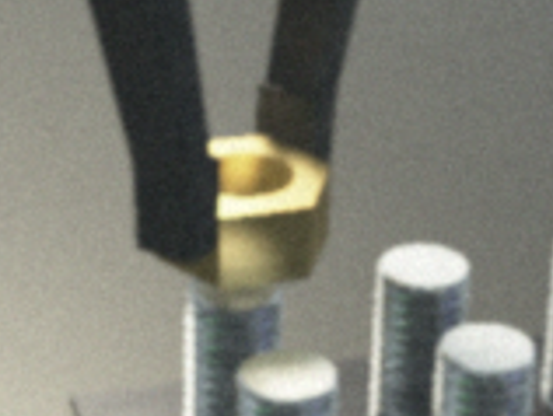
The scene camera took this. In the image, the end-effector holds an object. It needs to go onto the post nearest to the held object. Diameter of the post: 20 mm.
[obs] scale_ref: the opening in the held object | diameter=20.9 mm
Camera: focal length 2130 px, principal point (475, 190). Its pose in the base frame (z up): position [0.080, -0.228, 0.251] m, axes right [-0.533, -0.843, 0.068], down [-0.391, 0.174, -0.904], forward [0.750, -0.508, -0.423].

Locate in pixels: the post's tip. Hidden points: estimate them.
(236, 286)

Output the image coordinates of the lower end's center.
(243, 248)

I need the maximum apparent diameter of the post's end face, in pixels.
87 px

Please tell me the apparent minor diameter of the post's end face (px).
41 px

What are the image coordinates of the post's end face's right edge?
(279, 287)

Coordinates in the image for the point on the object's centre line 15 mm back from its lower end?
(244, 183)

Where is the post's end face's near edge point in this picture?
(235, 307)

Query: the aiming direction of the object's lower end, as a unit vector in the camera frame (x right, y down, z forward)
[-0.06, 0.89, 0.46]

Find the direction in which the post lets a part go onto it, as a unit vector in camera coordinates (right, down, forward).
[-0.07, 0.90, 0.42]

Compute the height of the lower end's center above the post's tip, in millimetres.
7.9 mm

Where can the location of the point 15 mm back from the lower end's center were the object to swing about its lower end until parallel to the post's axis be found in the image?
(245, 182)

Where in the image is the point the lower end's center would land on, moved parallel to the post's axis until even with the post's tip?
(242, 282)

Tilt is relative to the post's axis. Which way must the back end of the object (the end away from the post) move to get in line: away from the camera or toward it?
Away from the camera

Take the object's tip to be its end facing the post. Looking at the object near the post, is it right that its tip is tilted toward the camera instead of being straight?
No

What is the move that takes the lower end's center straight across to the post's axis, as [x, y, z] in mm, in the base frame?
[-1.2, 2.1, 0.0]

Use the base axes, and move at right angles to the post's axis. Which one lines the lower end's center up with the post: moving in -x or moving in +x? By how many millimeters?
-x, 1.2 mm

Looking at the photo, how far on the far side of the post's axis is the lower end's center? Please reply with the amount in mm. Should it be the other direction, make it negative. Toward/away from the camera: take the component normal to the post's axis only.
+2.0

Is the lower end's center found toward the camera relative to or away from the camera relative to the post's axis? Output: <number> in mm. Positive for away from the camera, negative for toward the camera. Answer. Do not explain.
+2.0

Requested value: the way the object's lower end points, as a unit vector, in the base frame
[0.03, -0.03, -1.00]

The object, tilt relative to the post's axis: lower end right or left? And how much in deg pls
right, 0.6 deg

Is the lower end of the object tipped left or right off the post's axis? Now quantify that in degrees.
right, 0.6 deg
